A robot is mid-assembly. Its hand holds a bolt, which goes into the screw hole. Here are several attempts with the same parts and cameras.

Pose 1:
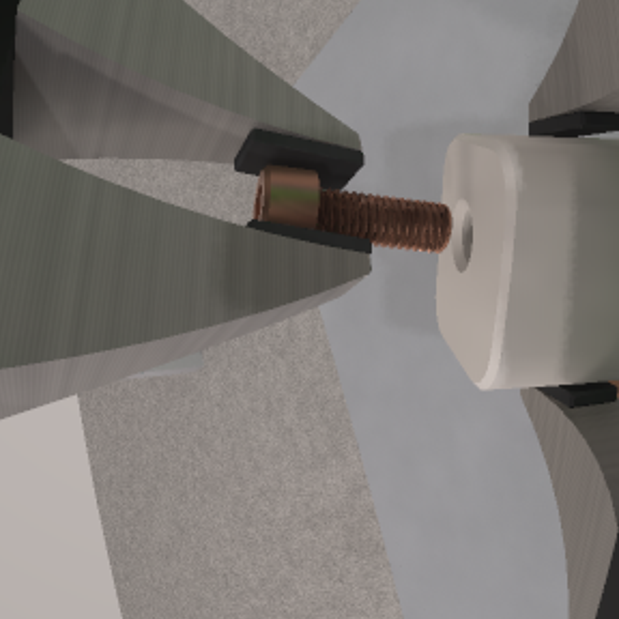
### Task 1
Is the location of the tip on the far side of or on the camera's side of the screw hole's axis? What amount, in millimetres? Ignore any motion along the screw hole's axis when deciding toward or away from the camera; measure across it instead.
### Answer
Camera's side, 1.9 mm
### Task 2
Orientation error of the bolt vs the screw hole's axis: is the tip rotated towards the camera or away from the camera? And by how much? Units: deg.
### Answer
Away, 9°
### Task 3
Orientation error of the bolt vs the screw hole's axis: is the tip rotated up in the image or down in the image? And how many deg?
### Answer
Down, 6°
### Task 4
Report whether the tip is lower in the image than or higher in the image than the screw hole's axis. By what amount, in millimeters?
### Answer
Higher, 1.1 mm

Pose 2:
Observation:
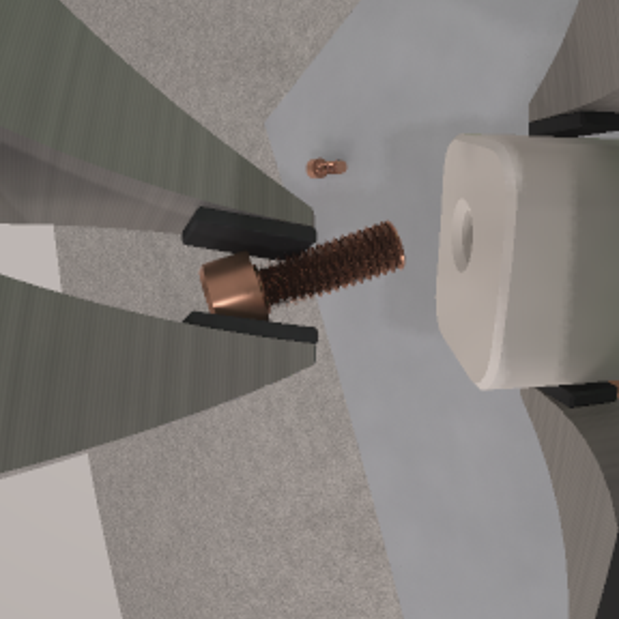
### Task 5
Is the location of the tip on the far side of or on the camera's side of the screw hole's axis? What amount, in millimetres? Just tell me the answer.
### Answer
Camera's side, 4.1 mm
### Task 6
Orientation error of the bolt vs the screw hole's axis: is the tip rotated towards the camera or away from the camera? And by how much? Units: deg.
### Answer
Away, 4°
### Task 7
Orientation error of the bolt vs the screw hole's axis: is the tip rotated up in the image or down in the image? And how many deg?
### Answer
Up, 19°
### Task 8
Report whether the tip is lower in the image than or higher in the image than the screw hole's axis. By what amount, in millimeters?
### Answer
Lower, 1.3 mm

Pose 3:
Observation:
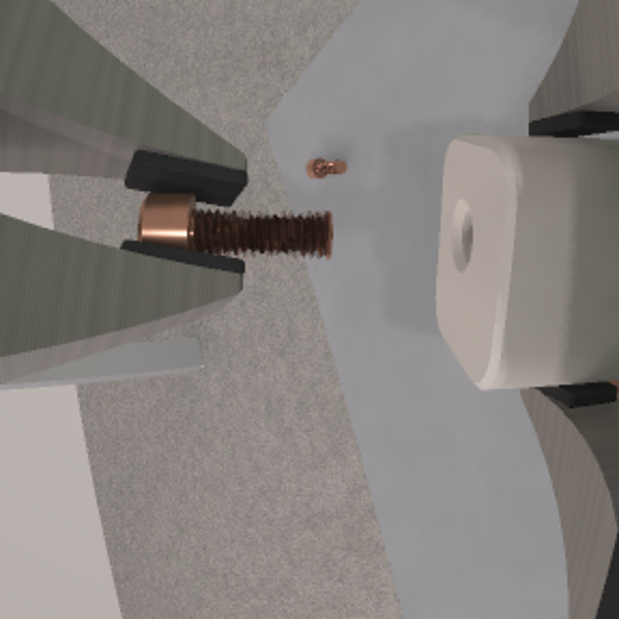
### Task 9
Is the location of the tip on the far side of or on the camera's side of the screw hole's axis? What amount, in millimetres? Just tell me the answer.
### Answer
0.0 mm
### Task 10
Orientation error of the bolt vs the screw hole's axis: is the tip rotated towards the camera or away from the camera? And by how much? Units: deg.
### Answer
0°
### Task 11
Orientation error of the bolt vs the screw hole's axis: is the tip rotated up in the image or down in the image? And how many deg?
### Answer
0°
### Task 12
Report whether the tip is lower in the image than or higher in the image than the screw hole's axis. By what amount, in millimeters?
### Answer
0.0 mm

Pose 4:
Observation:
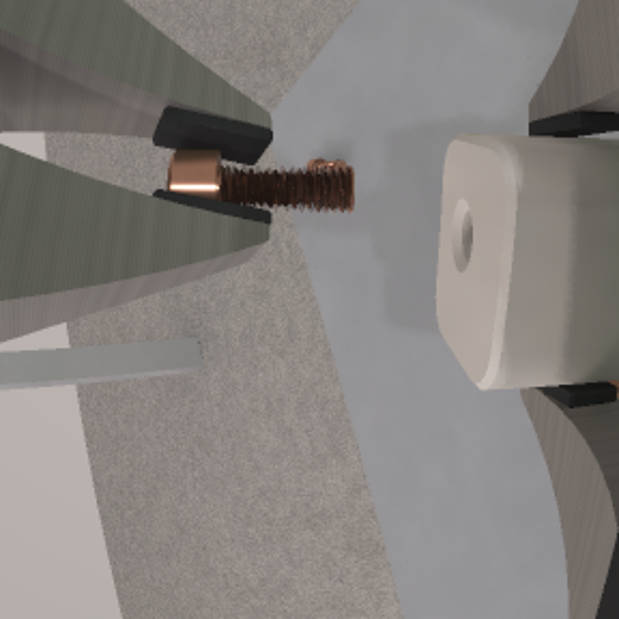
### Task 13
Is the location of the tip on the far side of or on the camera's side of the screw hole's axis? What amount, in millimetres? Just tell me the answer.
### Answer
Far side, 3.6 mm
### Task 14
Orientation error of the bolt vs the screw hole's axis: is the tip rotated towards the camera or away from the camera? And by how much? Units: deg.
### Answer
0°
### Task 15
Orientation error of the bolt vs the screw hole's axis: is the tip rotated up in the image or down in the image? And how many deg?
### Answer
0°
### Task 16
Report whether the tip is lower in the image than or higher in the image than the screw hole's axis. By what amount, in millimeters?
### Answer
Higher, 7.2 mm

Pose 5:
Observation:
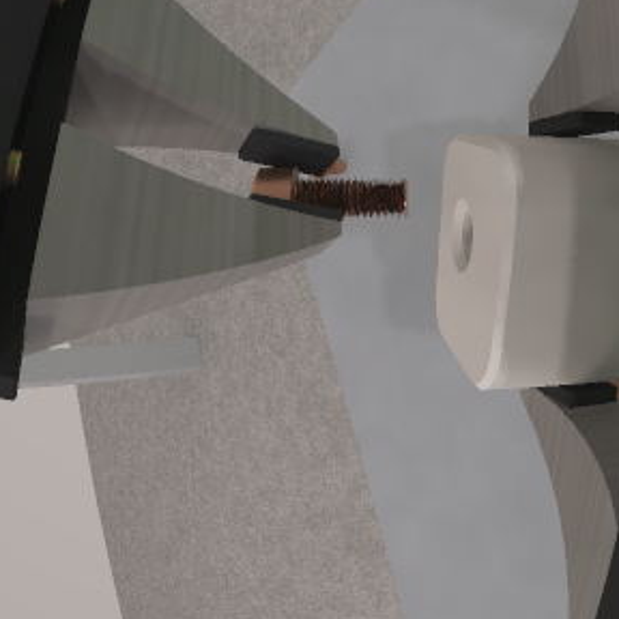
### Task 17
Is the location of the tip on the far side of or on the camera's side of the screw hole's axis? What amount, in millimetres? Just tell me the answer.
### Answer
Far side, 21.0 mm
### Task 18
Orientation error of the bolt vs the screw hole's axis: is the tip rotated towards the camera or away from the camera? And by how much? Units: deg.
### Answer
Towards, 12°
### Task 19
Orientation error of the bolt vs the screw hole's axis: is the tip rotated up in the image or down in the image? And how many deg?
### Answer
Up, 1°
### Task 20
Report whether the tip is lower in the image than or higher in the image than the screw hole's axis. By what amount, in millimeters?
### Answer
Higher, 6.4 mm

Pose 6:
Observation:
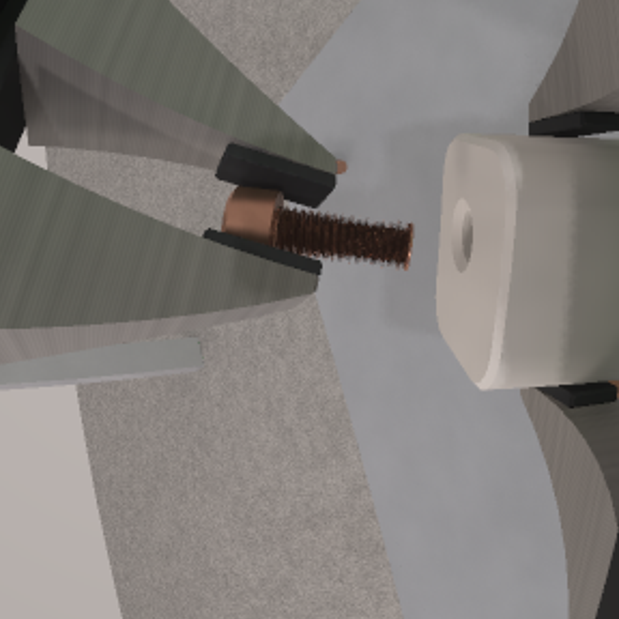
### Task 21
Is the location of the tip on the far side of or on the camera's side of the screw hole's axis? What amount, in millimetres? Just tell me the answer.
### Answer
Camera's side, 0.7 mm
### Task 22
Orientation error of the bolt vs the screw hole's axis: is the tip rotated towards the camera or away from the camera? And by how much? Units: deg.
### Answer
Towards, 9°
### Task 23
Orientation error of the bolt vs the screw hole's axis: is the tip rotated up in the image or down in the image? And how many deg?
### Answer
Down, 7°
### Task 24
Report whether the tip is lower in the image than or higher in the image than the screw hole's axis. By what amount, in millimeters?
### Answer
Lower, 1.8 mm

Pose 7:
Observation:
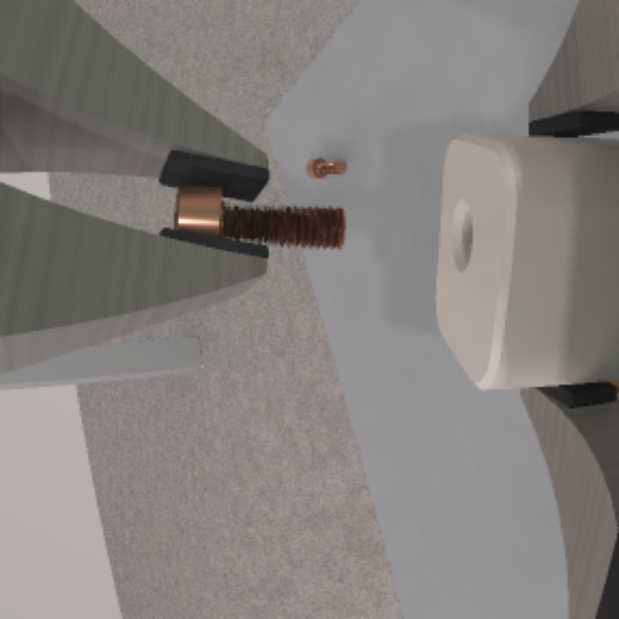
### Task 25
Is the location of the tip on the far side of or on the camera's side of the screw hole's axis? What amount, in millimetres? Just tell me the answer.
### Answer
Far side, 13.6 mm
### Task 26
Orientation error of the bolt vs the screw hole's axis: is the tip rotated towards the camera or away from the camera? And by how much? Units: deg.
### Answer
Away, 4°
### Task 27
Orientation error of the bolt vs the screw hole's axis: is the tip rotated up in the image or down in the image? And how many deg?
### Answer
Down, 2°
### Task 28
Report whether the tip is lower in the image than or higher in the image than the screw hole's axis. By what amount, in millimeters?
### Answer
Higher, 1.0 mm
